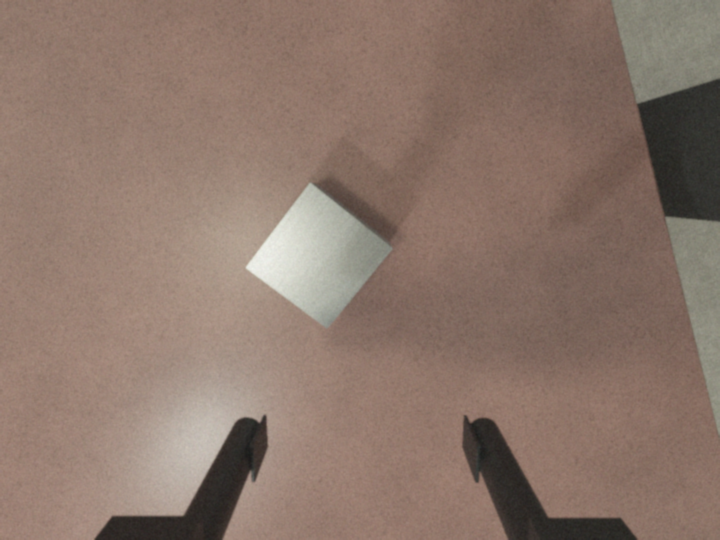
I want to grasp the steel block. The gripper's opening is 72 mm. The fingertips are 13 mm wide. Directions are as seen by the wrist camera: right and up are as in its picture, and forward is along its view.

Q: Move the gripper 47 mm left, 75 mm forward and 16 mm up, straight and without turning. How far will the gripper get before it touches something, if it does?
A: All the way
